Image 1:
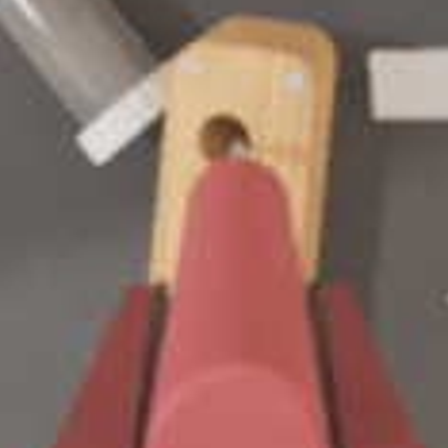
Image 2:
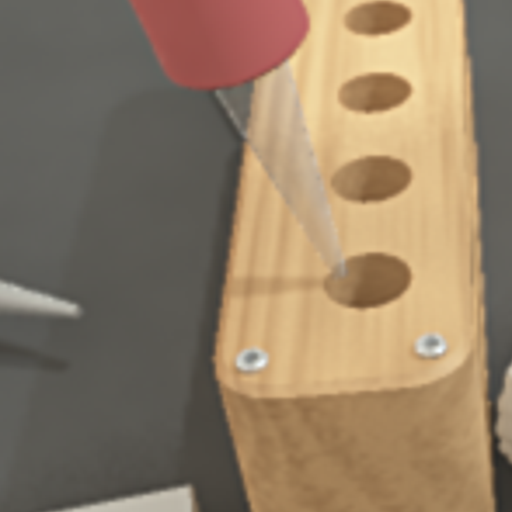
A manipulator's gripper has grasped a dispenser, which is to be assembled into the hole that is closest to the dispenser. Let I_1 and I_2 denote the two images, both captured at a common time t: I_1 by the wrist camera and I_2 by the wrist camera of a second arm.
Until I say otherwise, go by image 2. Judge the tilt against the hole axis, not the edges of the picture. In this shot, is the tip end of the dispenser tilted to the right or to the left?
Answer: It's tilted to the right.
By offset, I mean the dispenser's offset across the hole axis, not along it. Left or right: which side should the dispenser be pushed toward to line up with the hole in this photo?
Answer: right
